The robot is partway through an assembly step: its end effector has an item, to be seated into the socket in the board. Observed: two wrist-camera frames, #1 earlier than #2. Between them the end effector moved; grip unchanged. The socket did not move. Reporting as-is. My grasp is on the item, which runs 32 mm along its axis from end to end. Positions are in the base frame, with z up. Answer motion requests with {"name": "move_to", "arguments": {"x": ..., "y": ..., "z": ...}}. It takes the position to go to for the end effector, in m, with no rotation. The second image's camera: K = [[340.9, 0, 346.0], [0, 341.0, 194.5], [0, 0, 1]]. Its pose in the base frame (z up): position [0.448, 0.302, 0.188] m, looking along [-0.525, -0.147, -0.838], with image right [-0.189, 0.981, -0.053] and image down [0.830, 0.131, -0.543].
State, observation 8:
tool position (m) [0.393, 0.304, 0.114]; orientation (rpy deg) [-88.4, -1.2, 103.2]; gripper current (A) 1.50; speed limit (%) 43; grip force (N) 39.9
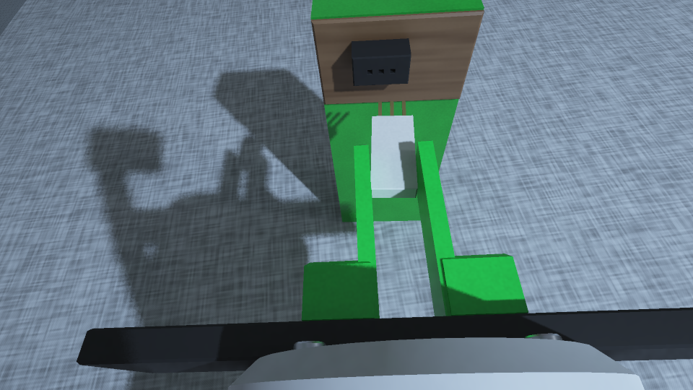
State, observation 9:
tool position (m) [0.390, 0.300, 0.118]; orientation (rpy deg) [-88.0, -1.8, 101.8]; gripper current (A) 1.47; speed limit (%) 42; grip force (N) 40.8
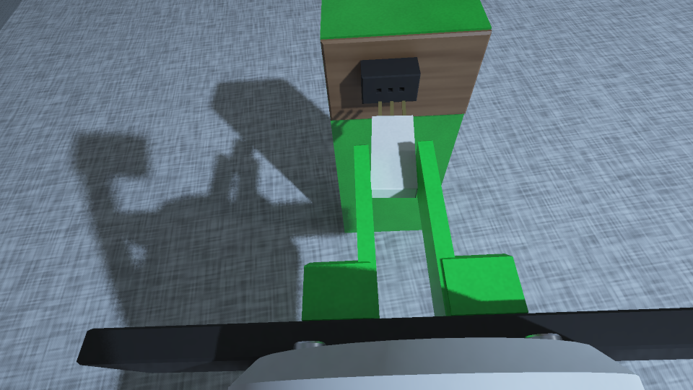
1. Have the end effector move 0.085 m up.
{"name": "move_to", "arguments": {"x": 0.390, "y": 0.300, "z": 0.203}}
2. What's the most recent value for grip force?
40.8 N
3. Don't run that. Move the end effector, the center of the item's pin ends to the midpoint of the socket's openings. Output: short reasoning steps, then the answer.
Now at [0.390, 0.300, 0.118]
Move by [-0.005, -0.001, 0.000]
x: 0.390 - 0.005 = 0.385
y: 0.300 - 0.001 = 0.299
z: 0.118 + 0.000 = 0.118
Answer: {"name": "move_to", "arguments": {"x": 0.385, "y": 0.299, "z": 0.118}}
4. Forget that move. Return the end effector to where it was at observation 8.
{"name": "move_to", "arguments": {"x": 0.393, "y": 0.304, "z": 0.114}}
